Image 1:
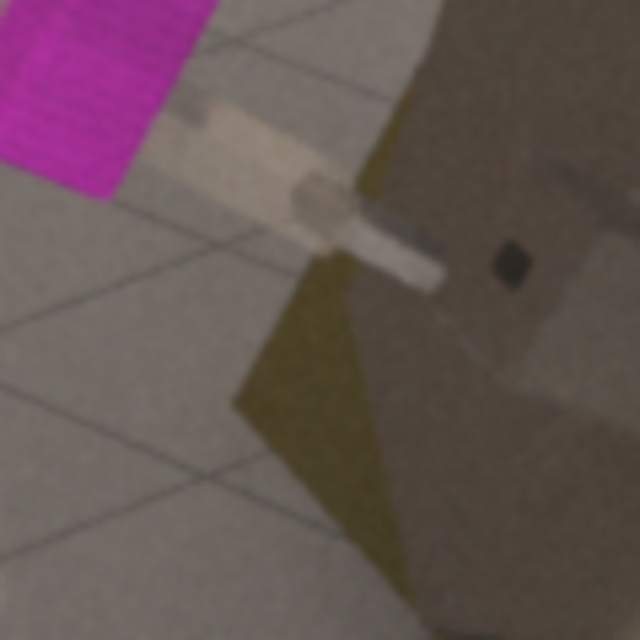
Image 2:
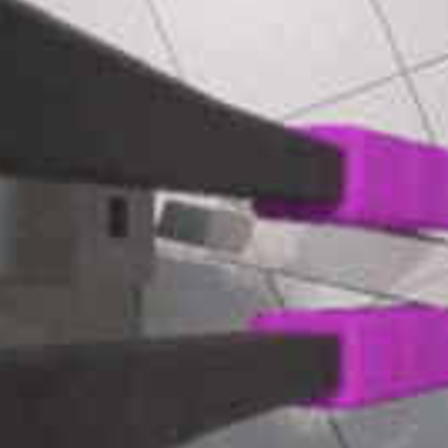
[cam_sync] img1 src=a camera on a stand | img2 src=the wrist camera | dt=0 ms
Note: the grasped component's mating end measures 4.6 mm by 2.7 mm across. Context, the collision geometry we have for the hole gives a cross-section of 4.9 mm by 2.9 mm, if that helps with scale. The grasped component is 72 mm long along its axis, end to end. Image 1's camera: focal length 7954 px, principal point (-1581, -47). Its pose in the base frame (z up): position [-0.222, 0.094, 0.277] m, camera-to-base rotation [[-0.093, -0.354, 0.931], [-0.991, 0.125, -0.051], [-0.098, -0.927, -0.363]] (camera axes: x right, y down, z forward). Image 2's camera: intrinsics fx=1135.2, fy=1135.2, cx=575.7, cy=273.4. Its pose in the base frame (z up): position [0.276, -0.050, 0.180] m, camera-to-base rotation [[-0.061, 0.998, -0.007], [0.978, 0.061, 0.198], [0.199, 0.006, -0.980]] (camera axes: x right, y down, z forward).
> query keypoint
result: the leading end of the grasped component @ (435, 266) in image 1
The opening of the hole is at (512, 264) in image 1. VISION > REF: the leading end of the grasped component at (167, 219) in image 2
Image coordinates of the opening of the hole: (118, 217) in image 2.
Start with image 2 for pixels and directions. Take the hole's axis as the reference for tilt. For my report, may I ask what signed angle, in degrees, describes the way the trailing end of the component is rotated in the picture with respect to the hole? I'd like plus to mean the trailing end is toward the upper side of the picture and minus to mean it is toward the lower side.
-8.8°
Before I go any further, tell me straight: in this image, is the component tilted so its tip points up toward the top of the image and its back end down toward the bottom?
Yes
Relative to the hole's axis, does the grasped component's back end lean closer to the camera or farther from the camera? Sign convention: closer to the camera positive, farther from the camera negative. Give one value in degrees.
5.1
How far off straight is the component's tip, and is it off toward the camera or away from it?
5.1°, away from the camera
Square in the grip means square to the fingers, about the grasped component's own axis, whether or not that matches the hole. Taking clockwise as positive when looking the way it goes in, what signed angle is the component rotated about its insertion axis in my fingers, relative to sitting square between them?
14.2°
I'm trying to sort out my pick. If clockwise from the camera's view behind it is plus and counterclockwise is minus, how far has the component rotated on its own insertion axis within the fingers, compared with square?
14.2°
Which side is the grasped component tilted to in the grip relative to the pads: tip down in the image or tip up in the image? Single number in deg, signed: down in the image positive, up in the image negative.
-9.0
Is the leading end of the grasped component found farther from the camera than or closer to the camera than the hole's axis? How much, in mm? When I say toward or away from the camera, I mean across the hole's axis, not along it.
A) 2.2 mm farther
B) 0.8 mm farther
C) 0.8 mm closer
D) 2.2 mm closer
A
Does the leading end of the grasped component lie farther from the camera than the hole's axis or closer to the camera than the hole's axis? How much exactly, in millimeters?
Farther, 2.2 mm
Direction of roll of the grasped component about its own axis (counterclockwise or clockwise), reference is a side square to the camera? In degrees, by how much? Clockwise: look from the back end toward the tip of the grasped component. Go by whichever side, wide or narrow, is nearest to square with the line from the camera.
Hard to tell from this view: somewhere between 19.0° clockwise and 9.0° counterclockwise. I'd look again from closer, or from another side.
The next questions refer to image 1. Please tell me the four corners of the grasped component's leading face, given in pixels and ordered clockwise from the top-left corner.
(443, 236), (450, 269), (427, 297), (421, 263)
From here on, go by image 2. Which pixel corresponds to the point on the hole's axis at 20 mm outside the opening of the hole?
(268, 217)
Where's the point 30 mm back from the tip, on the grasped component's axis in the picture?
(385, 263)
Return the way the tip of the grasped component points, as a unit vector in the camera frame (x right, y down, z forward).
[-0.90, -0.17, 0.39]
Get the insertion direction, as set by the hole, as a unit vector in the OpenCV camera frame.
[-0.95, -0.02, 0.32]
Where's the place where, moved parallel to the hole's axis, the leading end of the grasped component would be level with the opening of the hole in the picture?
(131, 219)
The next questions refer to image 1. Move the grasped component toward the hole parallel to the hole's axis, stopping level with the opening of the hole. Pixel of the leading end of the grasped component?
(496, 290)
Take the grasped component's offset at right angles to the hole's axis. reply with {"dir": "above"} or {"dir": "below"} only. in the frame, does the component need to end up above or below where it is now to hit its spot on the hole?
{"dir": "above"}
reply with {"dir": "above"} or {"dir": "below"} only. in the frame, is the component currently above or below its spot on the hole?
{"dir": "below"}
